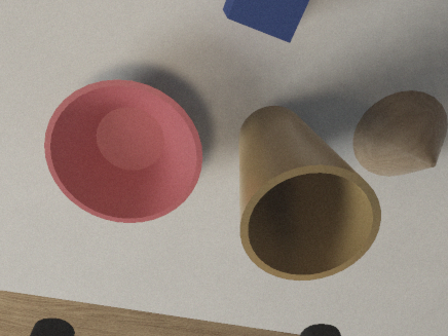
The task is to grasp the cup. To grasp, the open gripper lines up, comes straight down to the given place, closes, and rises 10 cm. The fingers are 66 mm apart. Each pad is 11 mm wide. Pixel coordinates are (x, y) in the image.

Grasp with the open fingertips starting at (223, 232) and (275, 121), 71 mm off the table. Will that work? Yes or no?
No
